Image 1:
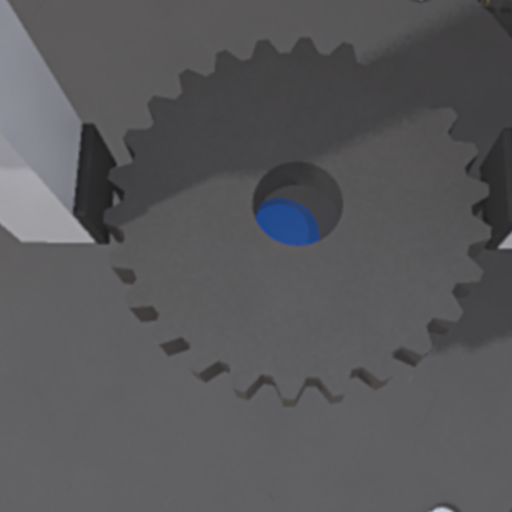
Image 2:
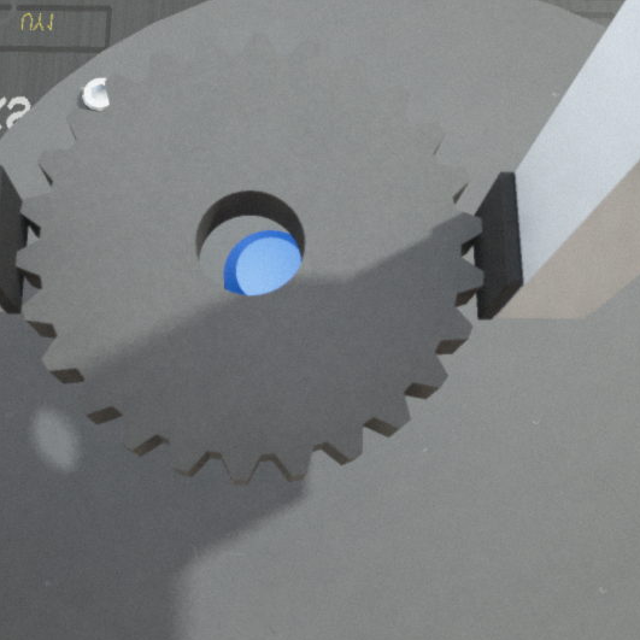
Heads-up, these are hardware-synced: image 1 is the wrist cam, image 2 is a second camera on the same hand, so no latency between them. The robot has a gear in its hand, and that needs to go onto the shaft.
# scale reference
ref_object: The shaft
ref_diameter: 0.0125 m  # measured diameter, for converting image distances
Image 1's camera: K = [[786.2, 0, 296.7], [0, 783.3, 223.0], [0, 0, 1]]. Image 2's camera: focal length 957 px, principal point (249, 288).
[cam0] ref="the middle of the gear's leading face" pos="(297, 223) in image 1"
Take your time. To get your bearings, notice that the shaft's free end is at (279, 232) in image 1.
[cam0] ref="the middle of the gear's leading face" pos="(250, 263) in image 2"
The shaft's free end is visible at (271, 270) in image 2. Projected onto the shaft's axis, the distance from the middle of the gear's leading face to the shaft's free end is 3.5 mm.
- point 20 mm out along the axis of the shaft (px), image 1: (276, 188)
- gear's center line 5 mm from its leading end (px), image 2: (250, 251)
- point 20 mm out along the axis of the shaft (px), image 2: (276, 212)
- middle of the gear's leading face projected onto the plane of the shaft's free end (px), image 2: (249, 272)
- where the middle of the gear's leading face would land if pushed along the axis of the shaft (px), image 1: (297, 230)
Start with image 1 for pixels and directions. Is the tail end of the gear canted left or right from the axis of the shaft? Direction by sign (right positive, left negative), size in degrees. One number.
0
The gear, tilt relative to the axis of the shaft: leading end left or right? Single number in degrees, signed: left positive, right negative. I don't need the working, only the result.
0
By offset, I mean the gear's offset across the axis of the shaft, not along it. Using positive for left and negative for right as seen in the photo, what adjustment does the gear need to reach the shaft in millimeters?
+2.8 mm
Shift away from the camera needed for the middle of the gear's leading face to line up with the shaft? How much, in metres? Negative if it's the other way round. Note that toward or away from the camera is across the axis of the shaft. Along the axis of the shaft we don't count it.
-0.0002
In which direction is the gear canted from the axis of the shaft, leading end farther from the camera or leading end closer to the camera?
closer
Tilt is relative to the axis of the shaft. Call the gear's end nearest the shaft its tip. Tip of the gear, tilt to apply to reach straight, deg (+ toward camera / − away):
-2°
